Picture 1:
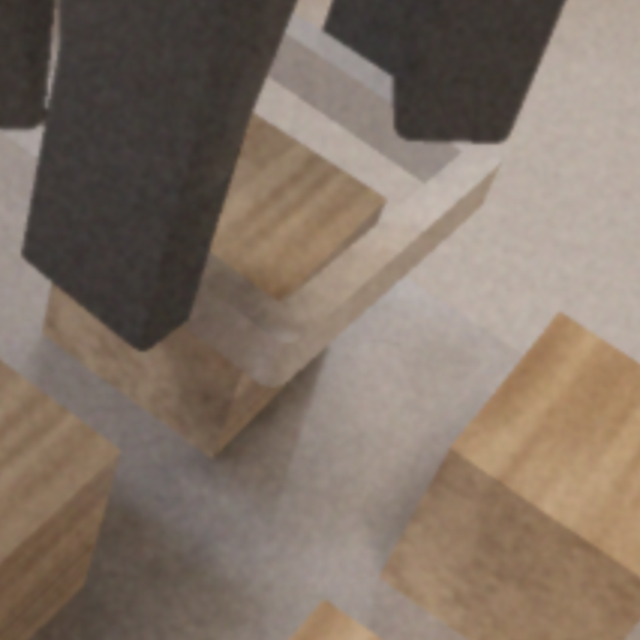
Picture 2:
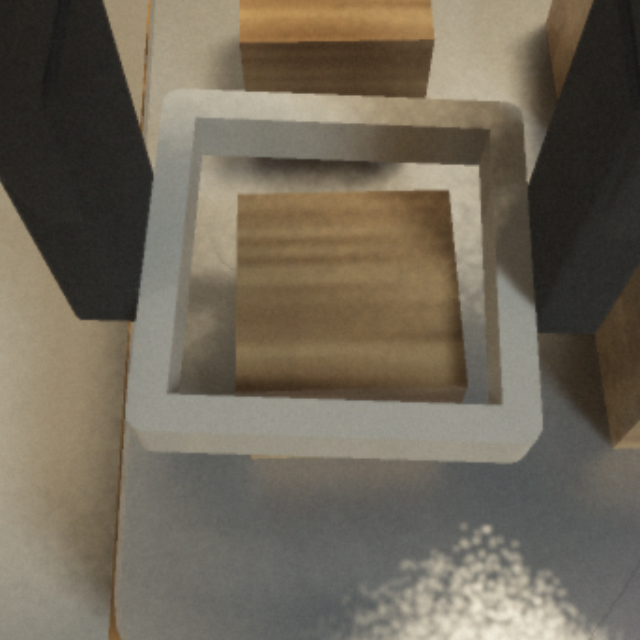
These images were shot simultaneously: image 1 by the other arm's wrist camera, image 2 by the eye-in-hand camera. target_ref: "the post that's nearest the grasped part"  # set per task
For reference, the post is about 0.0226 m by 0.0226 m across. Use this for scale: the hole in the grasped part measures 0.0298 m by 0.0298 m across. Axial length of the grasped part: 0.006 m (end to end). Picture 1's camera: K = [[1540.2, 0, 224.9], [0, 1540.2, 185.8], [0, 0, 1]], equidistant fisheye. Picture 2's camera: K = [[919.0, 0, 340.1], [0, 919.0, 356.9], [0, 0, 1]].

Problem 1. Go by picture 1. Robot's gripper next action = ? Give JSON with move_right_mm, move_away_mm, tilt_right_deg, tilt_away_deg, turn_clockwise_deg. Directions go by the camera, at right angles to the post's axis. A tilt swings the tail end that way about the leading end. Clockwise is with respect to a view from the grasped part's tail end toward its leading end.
{"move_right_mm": -0.4, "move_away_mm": -1.0, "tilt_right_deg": 1, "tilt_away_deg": 1, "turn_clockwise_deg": -3}

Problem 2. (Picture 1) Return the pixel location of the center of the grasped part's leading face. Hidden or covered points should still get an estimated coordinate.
(240, 183)

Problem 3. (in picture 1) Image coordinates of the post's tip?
(233, 192)

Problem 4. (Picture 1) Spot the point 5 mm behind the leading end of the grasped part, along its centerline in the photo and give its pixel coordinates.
(251, 145)

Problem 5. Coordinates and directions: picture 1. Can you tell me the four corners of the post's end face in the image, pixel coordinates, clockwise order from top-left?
(70, 185), (209, 83), (387, 198), (261, 318)

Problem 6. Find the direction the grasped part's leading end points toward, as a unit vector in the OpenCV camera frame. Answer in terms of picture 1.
[-0.19, 0.70, 0.68]

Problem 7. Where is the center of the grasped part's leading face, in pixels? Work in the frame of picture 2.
(337, 283)

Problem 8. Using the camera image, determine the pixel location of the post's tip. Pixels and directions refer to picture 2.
(347, 285)

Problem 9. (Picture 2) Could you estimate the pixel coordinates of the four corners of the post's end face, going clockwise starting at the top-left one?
(237, 193), (449, 189), (468, 386), (235, 392)

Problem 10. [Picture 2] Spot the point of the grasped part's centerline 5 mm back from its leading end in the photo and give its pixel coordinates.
(339, 259)

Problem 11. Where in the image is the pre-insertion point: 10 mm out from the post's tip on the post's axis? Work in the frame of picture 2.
(350, 235)

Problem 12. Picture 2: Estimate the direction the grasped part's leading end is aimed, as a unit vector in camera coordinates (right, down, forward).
[-0.03, 0.39, 0.92]

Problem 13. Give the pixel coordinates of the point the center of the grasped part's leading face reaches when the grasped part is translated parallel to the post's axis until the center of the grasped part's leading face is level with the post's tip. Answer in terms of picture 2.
(337, 286)

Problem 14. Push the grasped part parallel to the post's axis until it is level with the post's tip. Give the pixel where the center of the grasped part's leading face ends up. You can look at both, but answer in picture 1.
(239, 187)
